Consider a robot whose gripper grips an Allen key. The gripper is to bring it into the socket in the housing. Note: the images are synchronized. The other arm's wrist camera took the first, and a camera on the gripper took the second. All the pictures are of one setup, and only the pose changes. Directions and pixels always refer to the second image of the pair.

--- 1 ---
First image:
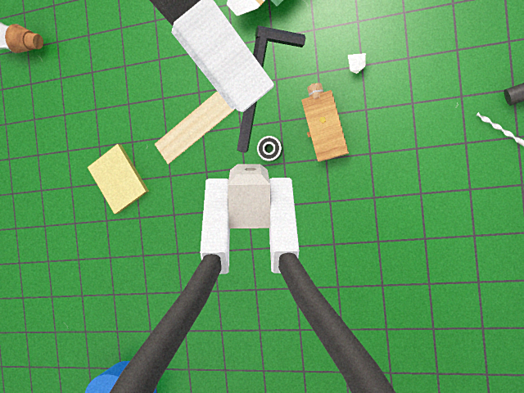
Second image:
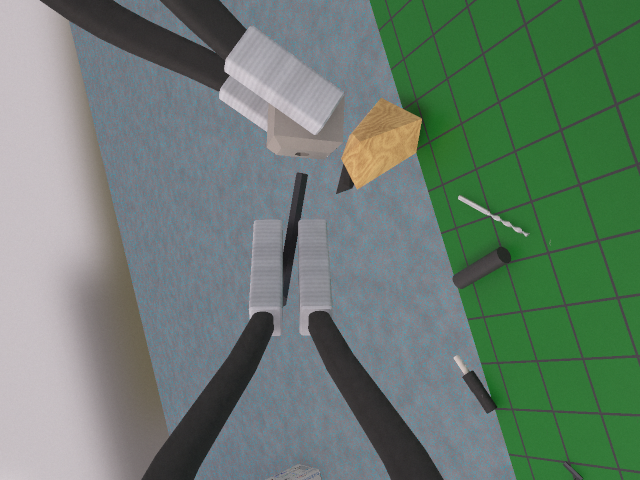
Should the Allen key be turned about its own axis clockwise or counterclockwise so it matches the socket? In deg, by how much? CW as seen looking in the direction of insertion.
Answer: 11° clockwise
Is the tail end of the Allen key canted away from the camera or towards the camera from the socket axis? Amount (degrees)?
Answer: 9° away
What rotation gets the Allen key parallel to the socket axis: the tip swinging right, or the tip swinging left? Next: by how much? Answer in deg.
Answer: 7° left
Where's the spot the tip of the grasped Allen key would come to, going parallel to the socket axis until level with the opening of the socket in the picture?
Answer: [303, 152]
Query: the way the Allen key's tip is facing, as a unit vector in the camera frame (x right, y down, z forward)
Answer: [0.17, -0.98, -0.06]

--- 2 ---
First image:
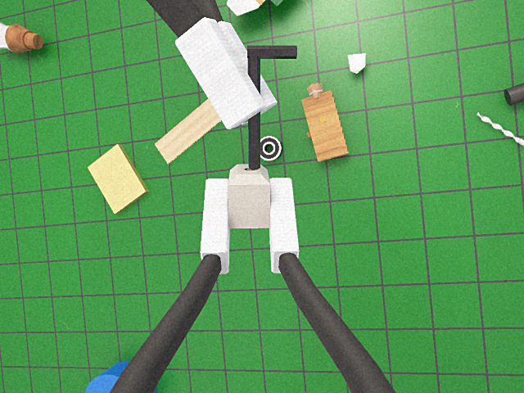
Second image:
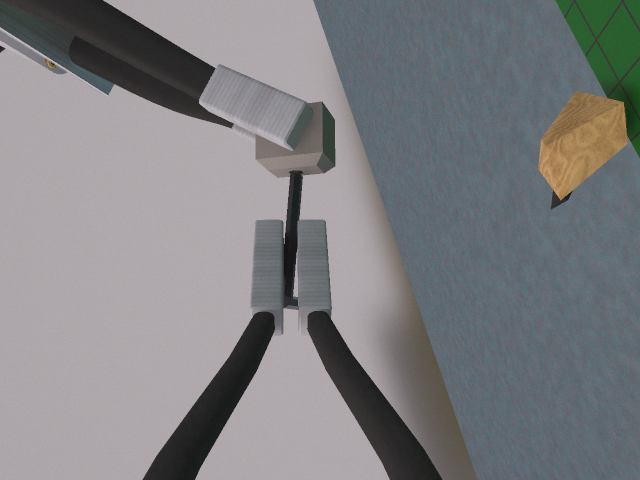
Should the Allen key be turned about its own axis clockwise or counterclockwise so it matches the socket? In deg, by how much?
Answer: 2° counterclockwise
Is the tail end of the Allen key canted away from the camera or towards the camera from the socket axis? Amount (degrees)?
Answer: 2° away
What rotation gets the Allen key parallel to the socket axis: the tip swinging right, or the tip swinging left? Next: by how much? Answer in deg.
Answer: 5° left
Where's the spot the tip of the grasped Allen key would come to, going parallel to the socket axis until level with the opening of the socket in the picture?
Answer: [296, 173]
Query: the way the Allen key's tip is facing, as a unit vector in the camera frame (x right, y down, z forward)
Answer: [0.07, -0.99, 0.14]

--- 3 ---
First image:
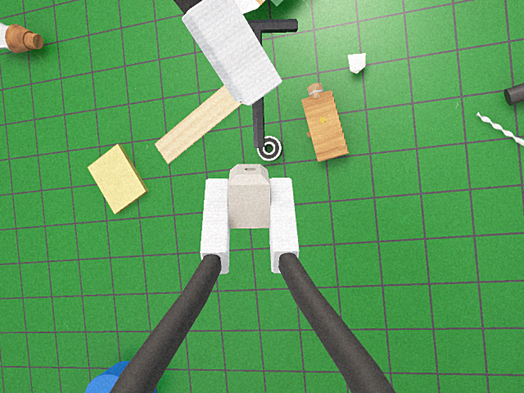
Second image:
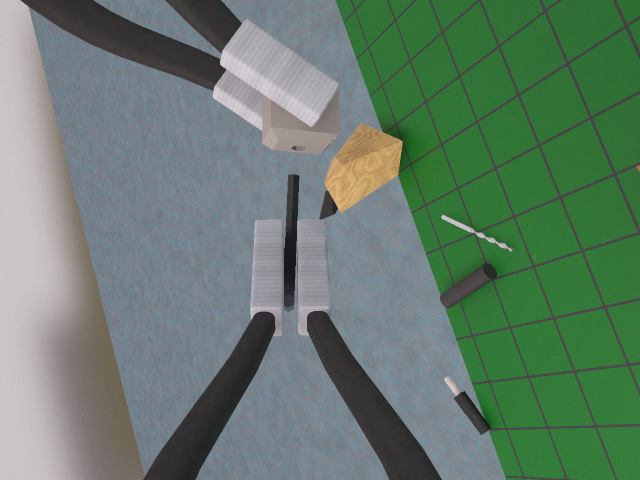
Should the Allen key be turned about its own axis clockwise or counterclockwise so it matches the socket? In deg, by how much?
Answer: 13° clockwise
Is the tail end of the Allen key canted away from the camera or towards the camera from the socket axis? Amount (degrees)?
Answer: 2° towards
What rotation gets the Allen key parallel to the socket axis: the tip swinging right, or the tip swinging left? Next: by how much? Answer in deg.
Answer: 2° left
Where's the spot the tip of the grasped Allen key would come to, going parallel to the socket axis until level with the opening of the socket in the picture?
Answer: [293, 151]
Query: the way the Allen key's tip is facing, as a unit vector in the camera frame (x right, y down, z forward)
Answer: [0.03, -0.98, 0.21]

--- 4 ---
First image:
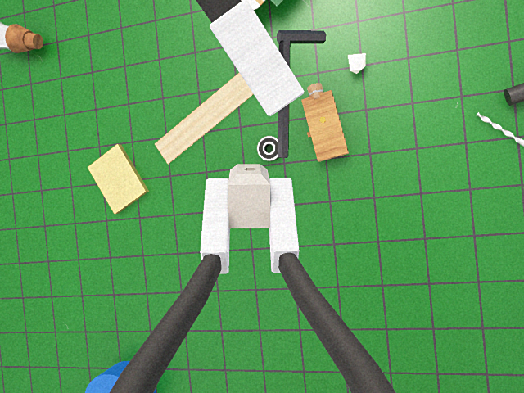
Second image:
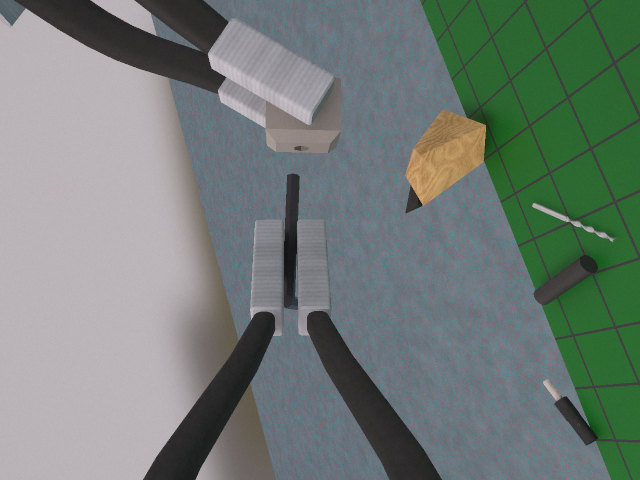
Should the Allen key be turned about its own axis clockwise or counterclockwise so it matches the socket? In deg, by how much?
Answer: 17° clockwise
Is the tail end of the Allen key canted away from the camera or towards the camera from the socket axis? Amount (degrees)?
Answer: 0°
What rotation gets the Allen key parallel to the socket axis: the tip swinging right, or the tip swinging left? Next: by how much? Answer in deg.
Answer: 2° left
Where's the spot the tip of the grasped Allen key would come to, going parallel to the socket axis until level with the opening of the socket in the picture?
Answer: [293, 160]
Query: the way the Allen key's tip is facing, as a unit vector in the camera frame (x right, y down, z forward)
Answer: [0.03, -0.99, 0.16]

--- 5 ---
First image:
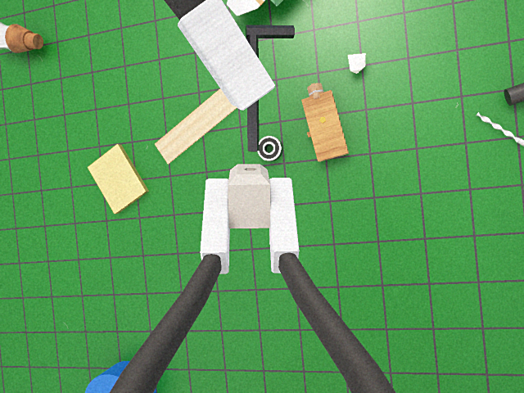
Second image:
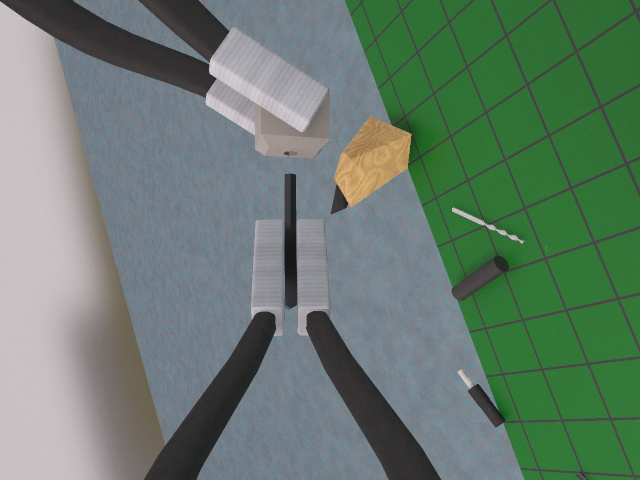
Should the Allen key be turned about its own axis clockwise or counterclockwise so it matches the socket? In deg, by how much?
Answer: 8° clockwise
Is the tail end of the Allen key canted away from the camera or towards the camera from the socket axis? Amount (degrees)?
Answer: 0°
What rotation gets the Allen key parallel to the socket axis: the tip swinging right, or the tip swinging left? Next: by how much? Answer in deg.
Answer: 0°
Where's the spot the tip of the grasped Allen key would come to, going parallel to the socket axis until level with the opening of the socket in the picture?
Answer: [289, 154]
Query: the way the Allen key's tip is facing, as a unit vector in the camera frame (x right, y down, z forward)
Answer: [-0.01, -0.99, 0.16]

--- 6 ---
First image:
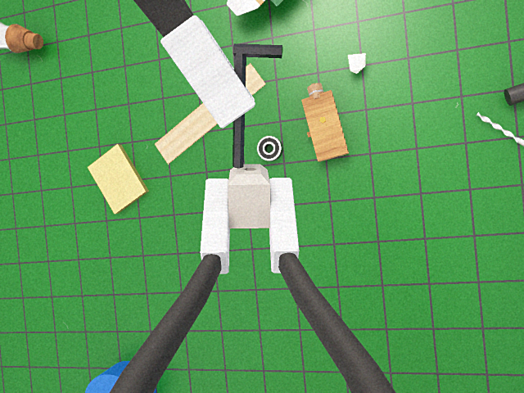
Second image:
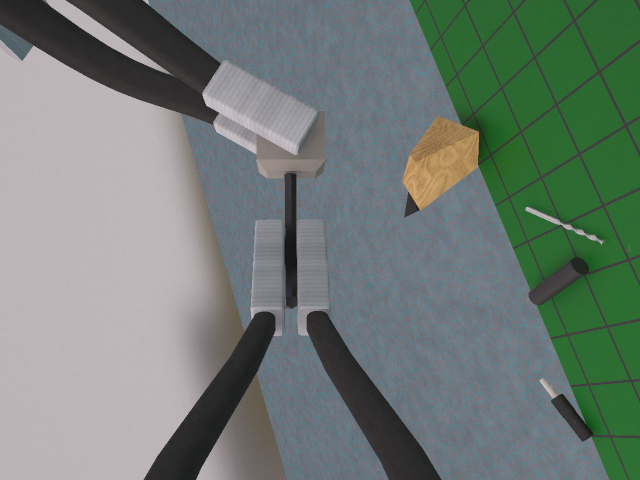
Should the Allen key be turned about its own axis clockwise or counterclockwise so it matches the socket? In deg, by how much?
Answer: 10° counterclockwise
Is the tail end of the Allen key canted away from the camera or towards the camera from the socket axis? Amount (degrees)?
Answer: 2° away
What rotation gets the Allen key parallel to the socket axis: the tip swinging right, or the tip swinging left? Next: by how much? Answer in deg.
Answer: 0°
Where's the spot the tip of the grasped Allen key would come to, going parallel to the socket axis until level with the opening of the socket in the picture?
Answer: [290, 171]
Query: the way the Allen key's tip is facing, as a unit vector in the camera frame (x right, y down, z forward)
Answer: [-0.01, -0.99, 0.12]
